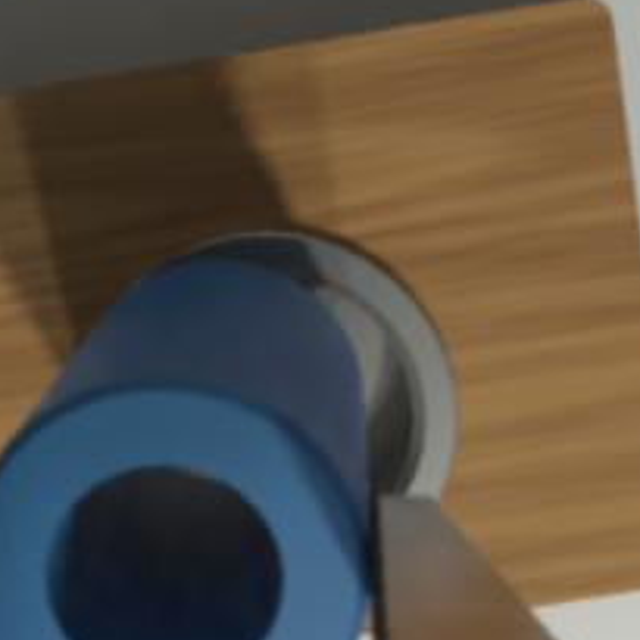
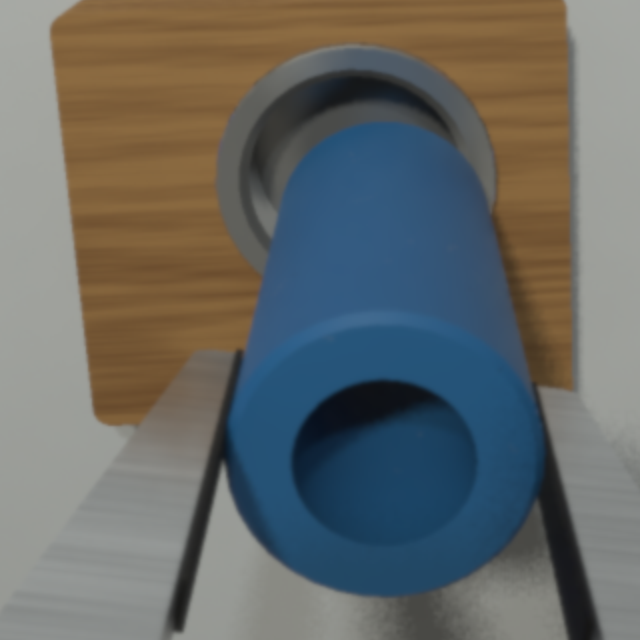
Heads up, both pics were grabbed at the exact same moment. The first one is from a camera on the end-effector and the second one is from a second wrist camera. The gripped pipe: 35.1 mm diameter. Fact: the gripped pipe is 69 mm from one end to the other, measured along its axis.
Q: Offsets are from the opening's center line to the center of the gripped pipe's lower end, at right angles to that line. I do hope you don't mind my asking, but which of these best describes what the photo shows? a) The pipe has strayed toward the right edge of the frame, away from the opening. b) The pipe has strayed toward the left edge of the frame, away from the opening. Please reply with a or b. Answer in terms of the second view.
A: a
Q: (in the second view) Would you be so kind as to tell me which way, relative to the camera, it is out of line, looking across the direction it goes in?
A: Away from the camera
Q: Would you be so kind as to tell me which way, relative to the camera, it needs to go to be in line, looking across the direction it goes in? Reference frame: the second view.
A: Toward the camera
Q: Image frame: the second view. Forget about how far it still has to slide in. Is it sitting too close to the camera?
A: No
